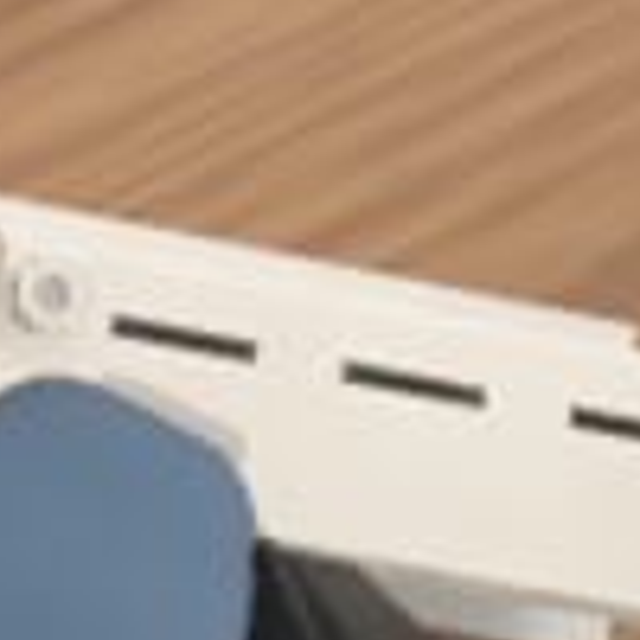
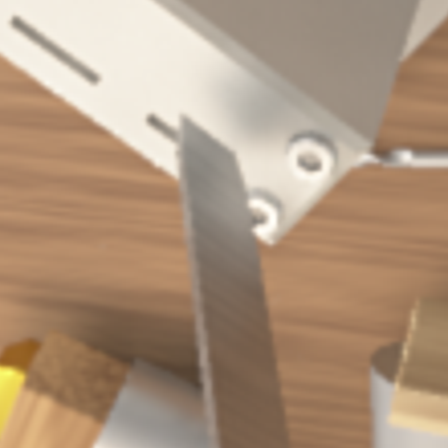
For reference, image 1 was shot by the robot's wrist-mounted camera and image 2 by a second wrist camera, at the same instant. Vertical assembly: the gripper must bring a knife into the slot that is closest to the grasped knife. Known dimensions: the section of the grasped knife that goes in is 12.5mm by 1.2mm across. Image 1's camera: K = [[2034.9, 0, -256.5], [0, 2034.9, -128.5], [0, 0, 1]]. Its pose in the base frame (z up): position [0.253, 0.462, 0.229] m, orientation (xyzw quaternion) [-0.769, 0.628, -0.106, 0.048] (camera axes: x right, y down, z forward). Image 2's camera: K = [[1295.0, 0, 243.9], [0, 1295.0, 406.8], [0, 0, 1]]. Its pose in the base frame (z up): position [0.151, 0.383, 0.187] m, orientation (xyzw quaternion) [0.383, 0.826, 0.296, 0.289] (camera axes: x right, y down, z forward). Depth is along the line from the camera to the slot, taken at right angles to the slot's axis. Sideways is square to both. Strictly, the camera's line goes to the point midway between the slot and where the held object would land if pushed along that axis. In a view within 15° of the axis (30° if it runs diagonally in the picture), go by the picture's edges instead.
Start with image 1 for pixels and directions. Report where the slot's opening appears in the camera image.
(184, 338)

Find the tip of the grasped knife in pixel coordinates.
(180, 404)

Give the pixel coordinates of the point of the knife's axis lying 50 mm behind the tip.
(128, 480)

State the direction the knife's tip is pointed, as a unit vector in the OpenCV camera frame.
[0.27, 0.15, 0.95]

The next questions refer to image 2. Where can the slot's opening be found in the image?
(188, 146)

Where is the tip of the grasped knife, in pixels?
(207, 134)

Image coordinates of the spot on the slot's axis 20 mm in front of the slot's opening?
(143, 240)

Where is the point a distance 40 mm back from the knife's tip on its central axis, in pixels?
(241, 375)

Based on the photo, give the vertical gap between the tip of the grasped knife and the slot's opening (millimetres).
2.7 mm

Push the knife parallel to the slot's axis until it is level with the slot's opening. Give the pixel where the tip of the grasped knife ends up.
(213, 122)

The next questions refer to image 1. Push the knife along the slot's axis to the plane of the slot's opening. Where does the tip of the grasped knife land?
(170, 402)

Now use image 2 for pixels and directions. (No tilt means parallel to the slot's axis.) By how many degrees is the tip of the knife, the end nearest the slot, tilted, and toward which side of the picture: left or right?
21° to the left

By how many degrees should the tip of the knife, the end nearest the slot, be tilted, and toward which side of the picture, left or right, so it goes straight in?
21° to the right

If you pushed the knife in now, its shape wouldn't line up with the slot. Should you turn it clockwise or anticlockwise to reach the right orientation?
Turn it anticlockwise.

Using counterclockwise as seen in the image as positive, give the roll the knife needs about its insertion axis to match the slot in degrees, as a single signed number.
15

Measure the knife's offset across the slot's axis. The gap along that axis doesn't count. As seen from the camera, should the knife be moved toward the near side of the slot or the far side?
far

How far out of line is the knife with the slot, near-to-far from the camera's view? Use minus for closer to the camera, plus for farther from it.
-5.4 mm

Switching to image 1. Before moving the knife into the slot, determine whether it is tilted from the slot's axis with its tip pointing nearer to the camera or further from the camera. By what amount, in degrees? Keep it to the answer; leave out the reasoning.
Further, 21°

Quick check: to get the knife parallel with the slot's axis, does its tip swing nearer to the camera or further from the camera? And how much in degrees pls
Nearer, 21°
